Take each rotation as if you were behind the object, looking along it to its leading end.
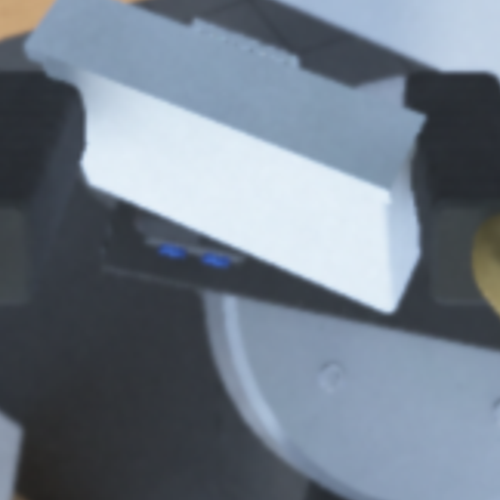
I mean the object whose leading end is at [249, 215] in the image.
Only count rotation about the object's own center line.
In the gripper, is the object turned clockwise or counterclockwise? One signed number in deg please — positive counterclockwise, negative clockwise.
-26.2
